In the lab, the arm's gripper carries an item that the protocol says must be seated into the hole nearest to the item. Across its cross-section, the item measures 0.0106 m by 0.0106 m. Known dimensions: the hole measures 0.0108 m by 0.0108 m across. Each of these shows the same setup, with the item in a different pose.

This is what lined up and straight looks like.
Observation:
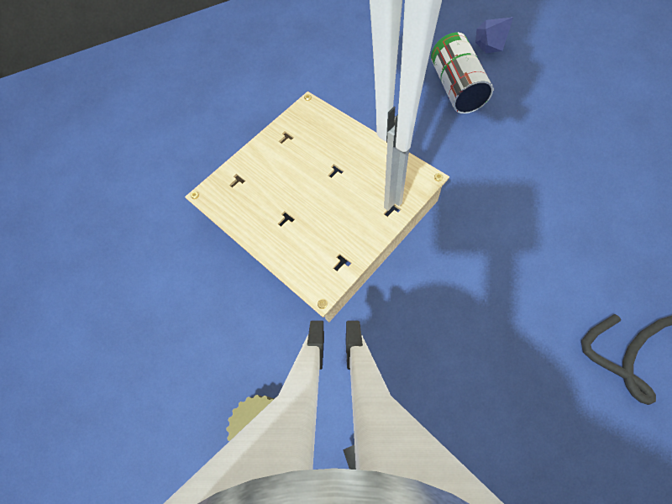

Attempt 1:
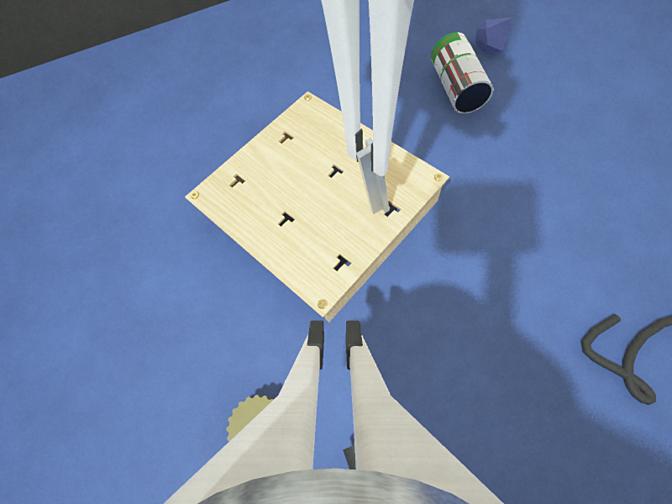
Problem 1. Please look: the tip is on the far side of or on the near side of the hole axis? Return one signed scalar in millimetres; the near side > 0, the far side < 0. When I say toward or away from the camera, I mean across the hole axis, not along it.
-0.2
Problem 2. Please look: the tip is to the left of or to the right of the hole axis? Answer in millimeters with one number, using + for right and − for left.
-8.0
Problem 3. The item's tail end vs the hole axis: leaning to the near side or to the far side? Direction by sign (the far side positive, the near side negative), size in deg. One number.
-7
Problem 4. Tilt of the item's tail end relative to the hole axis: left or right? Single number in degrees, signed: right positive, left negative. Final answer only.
-5

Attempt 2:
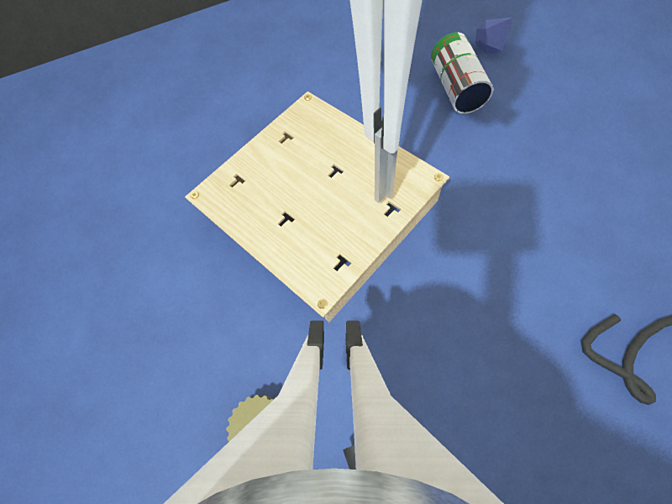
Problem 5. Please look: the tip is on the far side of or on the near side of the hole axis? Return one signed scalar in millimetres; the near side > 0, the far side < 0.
-4.7
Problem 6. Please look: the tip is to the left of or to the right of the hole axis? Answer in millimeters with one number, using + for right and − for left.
-6.4
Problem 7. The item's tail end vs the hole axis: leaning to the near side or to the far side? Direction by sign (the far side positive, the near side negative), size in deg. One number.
-6

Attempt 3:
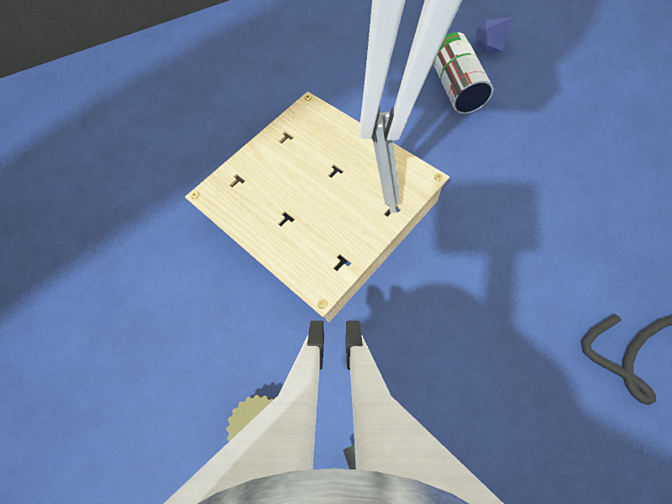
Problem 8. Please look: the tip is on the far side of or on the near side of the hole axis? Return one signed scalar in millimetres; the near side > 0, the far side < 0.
1.1
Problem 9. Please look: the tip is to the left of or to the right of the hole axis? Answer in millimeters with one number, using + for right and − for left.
1.6
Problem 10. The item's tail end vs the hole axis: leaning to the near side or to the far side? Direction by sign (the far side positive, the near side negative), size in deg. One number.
6
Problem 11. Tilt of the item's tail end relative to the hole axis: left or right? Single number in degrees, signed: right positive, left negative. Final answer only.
-9

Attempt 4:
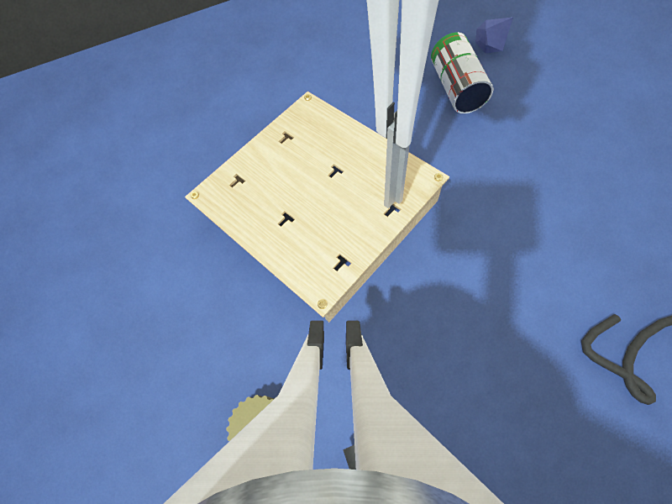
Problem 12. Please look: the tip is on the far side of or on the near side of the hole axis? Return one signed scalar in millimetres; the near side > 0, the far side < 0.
0.0
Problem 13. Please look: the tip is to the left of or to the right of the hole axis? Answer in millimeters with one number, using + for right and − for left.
0.0
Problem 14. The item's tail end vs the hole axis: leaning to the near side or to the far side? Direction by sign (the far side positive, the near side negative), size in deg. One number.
0
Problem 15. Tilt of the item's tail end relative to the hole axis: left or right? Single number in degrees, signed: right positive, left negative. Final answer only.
0

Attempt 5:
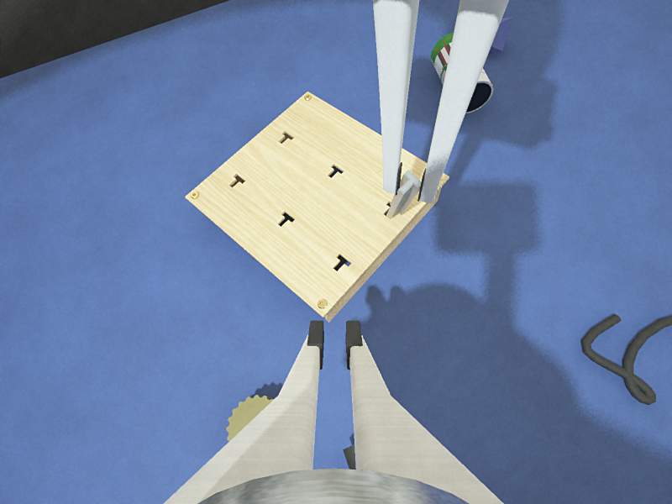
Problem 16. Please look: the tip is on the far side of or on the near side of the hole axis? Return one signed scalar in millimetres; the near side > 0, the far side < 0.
2.1
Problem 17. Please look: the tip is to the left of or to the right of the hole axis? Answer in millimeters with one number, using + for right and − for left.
2.2
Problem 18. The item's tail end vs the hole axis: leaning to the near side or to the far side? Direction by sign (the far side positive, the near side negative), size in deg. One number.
-20
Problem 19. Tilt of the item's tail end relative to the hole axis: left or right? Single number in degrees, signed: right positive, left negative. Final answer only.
5

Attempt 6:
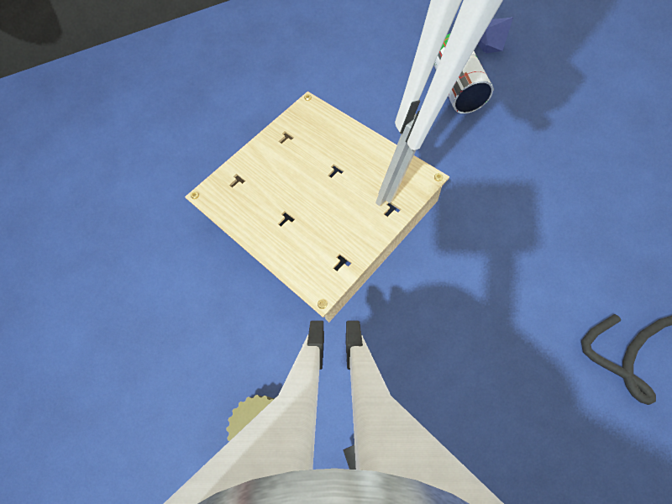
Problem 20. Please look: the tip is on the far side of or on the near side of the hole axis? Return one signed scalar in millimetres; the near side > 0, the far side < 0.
-4.9
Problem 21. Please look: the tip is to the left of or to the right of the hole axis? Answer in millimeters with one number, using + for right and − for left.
-6.2
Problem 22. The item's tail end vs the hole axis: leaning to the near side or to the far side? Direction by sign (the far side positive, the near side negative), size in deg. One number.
3
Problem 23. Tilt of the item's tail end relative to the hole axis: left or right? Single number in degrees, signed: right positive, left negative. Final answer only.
12

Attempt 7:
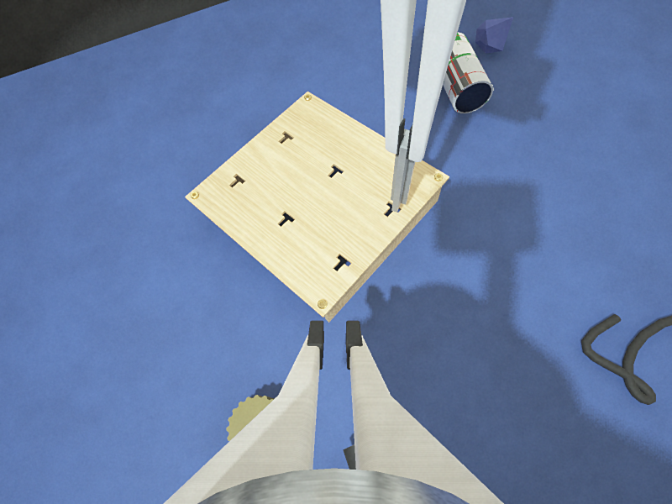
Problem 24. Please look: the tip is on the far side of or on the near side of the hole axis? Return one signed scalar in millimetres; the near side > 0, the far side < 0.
1.1
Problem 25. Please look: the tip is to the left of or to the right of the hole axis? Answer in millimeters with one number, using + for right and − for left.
4.1
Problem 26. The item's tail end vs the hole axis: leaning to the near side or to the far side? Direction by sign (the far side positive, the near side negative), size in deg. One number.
-6
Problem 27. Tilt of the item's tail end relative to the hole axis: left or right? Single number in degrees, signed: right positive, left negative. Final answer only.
1
